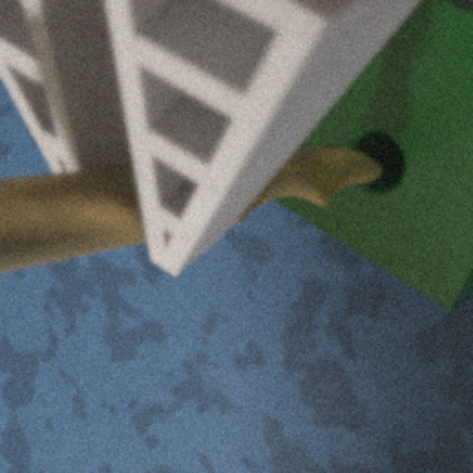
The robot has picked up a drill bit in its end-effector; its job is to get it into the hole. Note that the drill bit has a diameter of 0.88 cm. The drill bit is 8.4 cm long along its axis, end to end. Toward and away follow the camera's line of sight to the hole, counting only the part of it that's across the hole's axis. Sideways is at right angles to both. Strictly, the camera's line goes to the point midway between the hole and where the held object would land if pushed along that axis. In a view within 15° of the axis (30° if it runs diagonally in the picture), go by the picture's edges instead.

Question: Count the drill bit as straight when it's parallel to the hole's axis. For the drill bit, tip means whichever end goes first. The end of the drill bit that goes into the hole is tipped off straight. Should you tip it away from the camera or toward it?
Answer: toward
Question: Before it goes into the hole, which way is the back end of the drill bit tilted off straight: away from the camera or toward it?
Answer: The back end is tilted 4° toward the camera.
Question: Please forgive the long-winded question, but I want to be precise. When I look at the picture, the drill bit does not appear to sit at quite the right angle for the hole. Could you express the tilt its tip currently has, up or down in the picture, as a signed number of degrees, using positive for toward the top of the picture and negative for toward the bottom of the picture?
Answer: -8°
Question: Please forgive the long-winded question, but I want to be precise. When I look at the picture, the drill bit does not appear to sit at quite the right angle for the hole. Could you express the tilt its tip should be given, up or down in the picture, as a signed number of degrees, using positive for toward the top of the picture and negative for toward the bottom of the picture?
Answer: +8°
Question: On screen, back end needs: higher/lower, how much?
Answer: Lower, 8°
